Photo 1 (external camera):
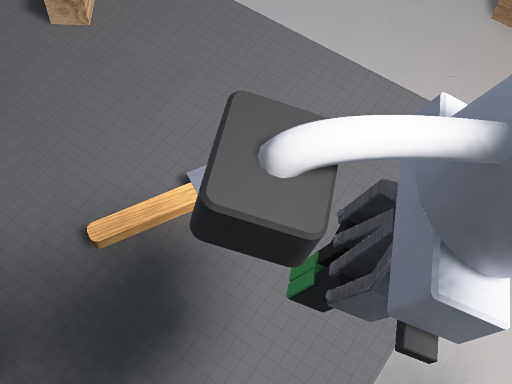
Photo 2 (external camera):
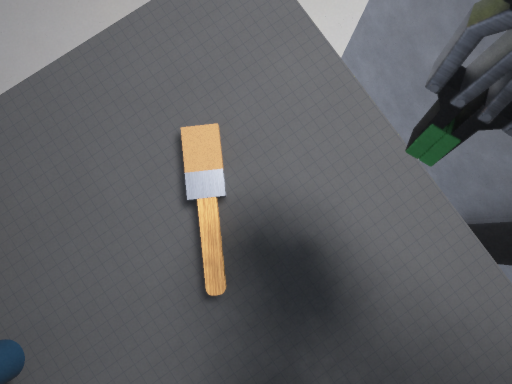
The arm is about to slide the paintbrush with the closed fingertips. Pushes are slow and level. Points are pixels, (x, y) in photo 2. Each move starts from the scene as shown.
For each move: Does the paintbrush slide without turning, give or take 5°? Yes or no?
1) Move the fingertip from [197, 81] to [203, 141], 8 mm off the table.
Yes
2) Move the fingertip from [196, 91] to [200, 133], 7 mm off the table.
Yes
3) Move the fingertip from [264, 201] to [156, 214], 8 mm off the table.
No
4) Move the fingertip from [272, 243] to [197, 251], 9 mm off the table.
No
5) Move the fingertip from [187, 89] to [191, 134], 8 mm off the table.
Yes
